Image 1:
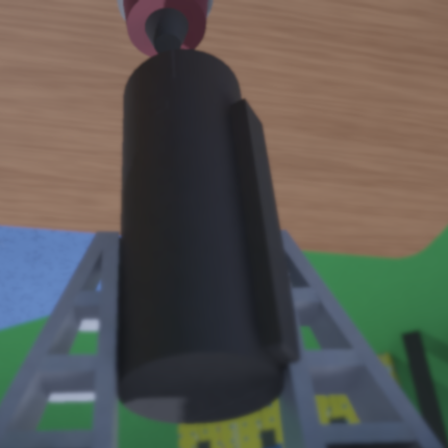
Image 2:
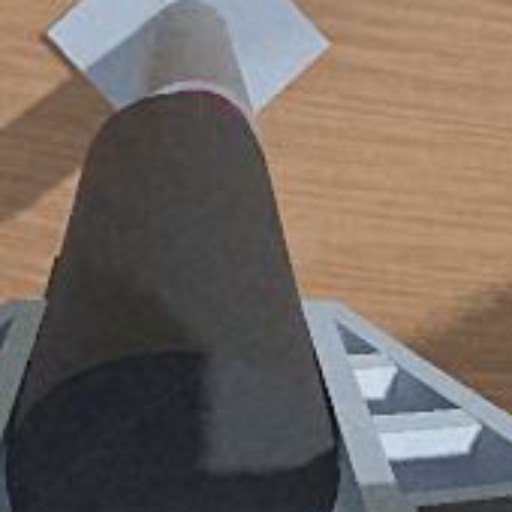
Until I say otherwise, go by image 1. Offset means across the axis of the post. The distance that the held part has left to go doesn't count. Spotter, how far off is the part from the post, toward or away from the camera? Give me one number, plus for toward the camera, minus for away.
-2.5 mm

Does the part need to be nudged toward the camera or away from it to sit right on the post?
Toward it

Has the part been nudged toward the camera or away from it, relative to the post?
Away from it

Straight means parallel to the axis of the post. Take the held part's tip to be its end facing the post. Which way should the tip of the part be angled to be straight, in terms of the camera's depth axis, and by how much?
Toward the camera, 4.7°

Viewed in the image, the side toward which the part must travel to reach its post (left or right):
Left

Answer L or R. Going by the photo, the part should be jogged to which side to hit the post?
L

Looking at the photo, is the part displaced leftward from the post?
No
